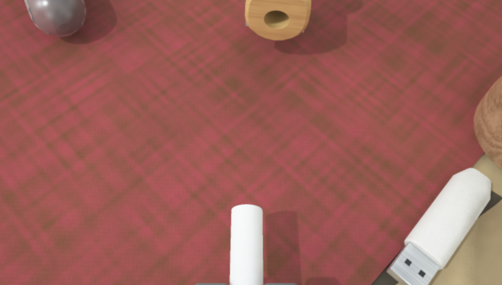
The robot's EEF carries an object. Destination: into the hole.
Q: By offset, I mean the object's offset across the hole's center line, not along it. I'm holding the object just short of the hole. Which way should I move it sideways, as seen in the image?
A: Right.
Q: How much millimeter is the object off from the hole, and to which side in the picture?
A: 2.8 mm to the left
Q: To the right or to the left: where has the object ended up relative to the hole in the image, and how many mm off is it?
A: To the left, 2.8 mm
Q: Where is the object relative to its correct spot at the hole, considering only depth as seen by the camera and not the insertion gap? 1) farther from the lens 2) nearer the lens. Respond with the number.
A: 1
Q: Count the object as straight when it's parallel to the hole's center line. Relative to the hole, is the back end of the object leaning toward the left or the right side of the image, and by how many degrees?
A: Toward the right side, 6.0 degrees
